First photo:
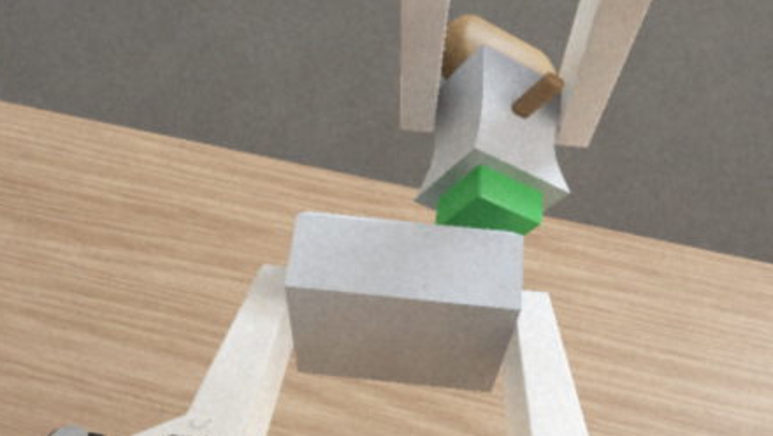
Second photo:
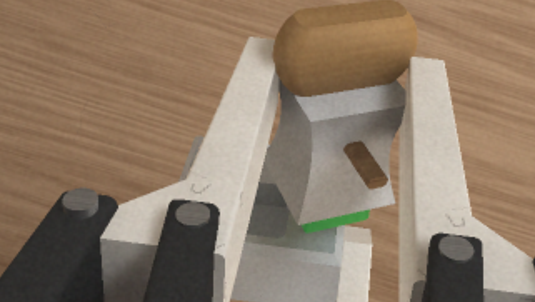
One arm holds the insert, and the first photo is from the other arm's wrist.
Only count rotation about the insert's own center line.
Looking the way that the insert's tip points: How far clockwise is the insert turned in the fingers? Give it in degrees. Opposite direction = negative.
-28

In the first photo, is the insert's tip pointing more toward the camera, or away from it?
toward

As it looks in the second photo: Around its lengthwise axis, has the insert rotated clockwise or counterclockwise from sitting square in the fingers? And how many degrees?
counterclockwise, 28 deg

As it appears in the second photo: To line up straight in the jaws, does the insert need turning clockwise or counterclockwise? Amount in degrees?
clockwise, 28 deg

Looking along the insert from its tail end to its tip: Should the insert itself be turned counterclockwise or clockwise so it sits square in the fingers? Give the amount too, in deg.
clockwise, 28 deg
